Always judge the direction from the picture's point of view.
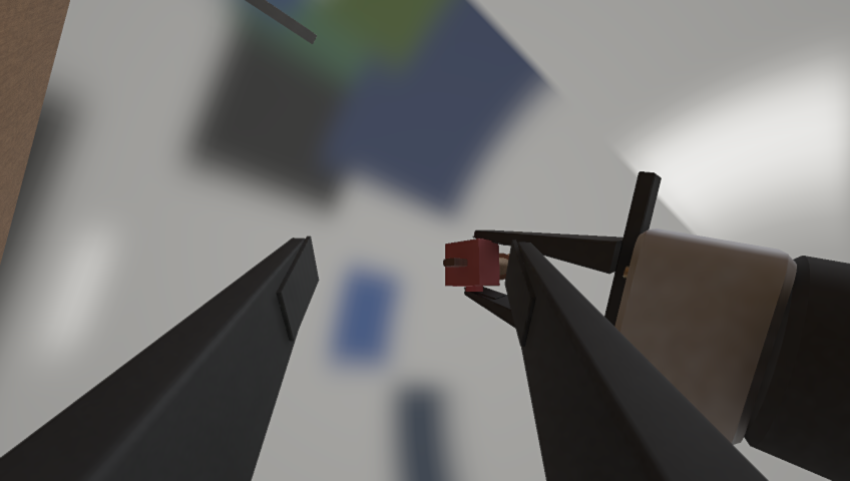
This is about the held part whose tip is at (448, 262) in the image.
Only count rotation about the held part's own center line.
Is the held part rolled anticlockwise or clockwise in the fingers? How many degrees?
anticlockwise, 19 deg
